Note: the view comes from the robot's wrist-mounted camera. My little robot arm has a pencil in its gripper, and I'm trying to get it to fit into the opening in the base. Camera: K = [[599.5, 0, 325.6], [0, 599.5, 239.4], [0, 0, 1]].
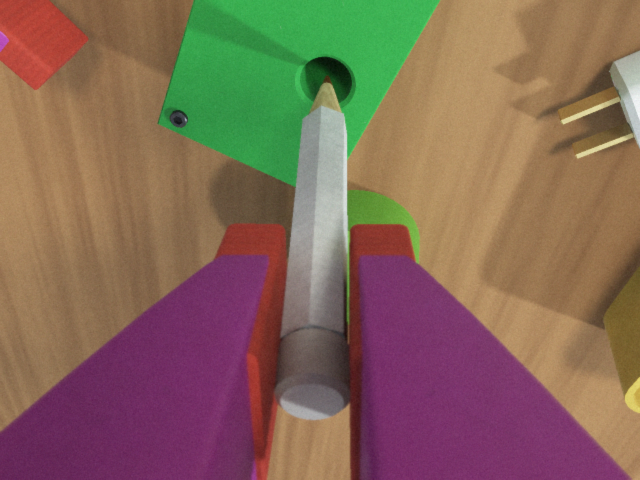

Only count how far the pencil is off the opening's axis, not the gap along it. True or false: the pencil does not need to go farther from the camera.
False
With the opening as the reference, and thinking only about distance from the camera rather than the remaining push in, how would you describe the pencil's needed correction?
Further from the camera
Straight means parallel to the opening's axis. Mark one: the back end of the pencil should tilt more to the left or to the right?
left
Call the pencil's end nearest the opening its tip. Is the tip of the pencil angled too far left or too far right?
Too far left
